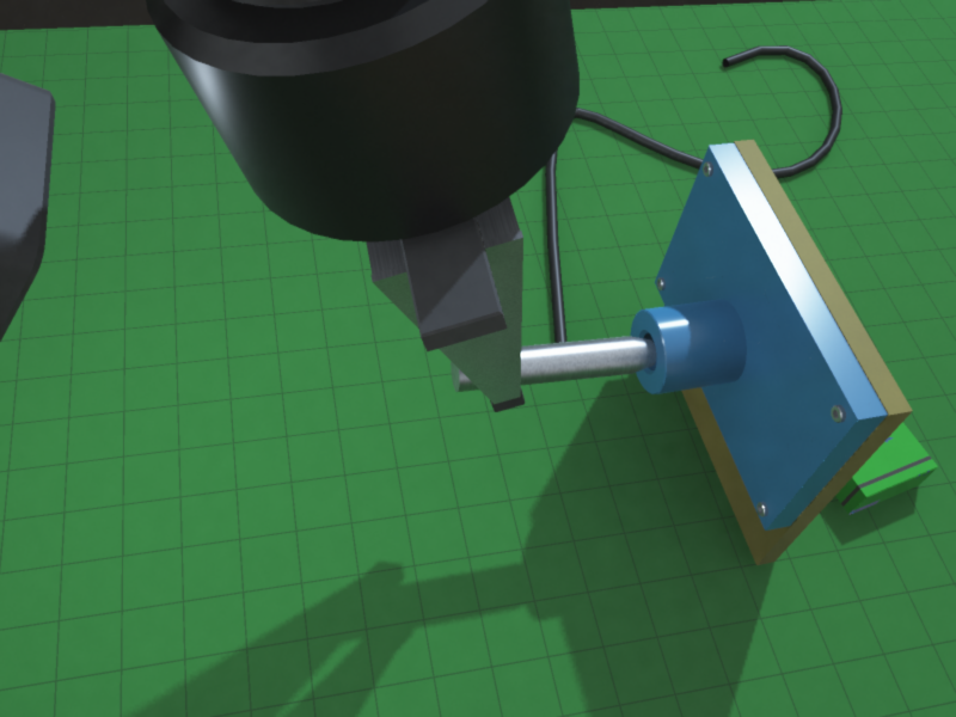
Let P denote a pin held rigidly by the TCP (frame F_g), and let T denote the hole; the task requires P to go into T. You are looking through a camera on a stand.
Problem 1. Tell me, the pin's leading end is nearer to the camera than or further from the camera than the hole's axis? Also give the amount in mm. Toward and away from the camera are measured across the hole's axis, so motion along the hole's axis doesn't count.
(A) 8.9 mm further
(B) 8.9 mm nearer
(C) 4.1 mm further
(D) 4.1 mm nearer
D
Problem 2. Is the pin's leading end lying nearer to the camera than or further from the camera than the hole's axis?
Nearer
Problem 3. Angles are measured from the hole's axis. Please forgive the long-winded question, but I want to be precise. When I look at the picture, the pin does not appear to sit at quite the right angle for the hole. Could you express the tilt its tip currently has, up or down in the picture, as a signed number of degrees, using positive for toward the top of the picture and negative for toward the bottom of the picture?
-2.5°
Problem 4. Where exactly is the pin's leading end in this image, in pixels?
x=651, y=352
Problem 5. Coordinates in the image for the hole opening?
x=647, y=352
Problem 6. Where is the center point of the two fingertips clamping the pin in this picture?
x=501, y=377
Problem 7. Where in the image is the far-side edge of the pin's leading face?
x=645, y=353
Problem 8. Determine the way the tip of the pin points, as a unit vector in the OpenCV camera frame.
[0.97, -0.09, 0.22]
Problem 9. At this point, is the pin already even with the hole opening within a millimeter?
Yes
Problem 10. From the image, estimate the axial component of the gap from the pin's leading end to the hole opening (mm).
0.3 mm
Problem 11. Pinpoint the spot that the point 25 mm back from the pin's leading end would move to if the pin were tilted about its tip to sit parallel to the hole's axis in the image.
x=580, y=363
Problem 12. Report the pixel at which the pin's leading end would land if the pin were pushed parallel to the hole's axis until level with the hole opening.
x=651, y=352
